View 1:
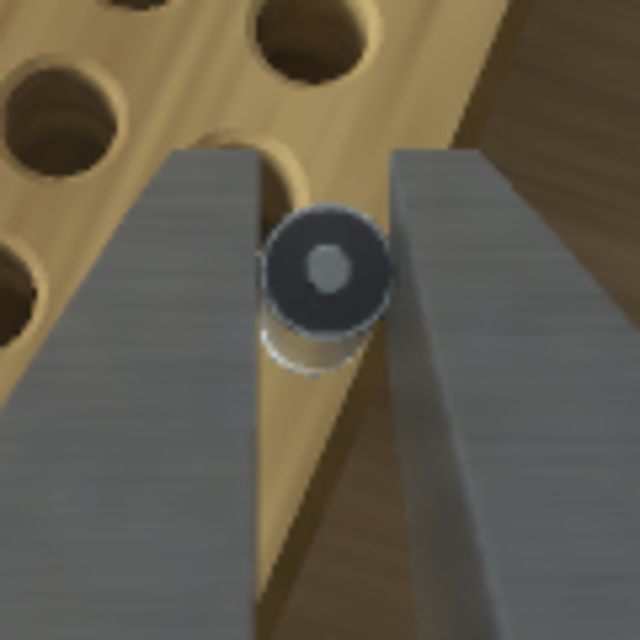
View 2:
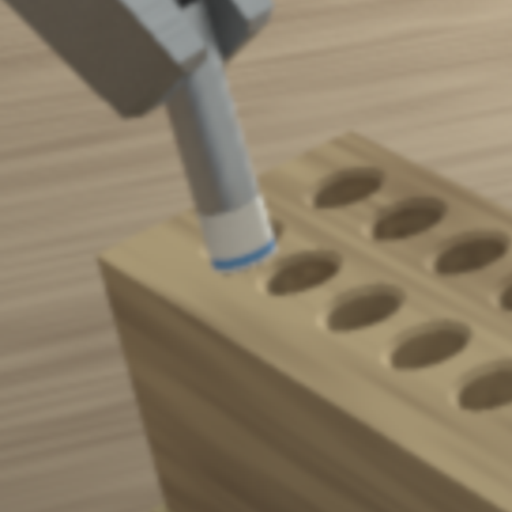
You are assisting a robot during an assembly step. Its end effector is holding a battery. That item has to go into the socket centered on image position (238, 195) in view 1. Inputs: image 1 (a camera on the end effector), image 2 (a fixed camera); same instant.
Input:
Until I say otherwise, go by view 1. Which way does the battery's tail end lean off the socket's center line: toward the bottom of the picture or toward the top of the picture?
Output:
Down
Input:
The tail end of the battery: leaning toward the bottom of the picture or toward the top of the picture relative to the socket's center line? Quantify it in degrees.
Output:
6° down
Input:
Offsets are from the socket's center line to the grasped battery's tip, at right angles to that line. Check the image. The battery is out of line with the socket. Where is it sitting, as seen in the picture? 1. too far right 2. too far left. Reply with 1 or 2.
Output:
1
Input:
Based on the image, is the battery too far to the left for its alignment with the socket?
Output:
No
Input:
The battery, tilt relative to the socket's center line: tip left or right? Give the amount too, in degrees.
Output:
4° right
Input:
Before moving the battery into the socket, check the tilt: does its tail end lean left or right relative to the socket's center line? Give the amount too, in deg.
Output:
4° left
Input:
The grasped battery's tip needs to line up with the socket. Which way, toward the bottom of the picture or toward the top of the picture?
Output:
Up
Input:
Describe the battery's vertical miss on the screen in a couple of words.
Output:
Too far down
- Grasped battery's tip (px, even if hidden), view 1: (313, 322)
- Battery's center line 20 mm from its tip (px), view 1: (319, 302)
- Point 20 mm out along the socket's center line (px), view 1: (250, 141)
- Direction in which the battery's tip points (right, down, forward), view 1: [0.00, 0.17, 0.99]
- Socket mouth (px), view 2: (361, 307)
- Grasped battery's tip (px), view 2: (245, 261)
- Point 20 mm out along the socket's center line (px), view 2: (332, 195)
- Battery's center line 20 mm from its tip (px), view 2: (211, 145)
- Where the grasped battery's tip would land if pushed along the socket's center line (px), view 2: (261, 320)
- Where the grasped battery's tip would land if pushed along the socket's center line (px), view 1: (303, 342)
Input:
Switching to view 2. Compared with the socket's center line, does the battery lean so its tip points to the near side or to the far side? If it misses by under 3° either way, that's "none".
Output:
Near side
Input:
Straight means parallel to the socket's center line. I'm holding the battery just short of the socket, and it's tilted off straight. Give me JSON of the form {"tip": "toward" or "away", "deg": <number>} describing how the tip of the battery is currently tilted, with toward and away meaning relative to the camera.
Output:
{"tip": "toward", "deg": 7}
